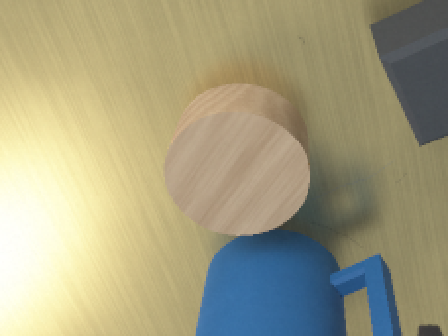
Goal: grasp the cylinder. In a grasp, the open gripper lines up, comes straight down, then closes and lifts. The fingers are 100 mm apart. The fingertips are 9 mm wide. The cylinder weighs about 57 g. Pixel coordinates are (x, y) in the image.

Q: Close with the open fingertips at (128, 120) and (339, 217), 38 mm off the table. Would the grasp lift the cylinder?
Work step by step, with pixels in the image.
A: Way in: clear.
Between the pads: nothing. They close 9 mm short of it.
Answer: No
